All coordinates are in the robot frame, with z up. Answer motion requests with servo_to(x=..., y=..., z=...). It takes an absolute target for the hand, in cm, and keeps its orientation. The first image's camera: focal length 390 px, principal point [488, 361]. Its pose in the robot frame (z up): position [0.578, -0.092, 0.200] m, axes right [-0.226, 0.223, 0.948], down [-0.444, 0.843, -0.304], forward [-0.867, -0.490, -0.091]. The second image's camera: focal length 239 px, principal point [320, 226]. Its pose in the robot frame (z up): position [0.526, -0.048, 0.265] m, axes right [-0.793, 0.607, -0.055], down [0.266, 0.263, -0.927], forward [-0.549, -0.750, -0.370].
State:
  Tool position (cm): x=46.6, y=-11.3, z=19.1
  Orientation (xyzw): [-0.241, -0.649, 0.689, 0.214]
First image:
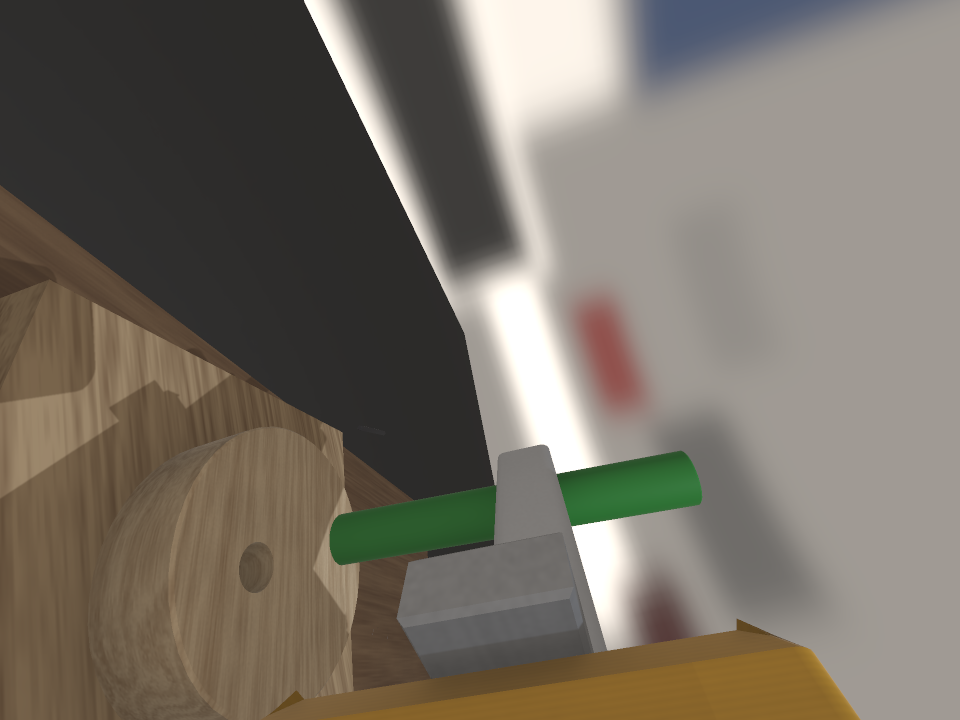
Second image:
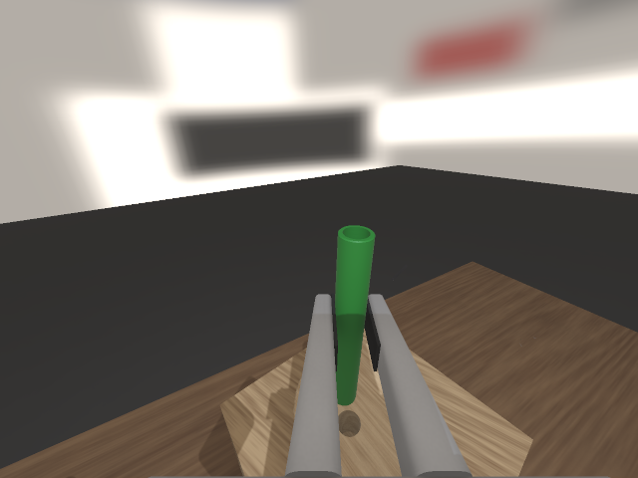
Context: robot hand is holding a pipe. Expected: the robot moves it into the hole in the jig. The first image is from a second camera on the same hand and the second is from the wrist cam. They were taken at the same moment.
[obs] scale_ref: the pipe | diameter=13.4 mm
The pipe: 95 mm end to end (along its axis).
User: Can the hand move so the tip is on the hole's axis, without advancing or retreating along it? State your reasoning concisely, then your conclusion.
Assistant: Now at x=46.6, y=-11.3, z=19.1
Move by x=-0.3, y=0.0, z=0.0
x: 46.6 - 0.3 = 46.3
y: -11.3 + 0.0 = -11.3
z: 19.1 + 0.0 = 19.1
=> servo_to(x=46.3, y=-11.3, z=19.1)
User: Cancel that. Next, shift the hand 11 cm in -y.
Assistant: servo_to(x=46.6, y=-22.3, z=19.1)
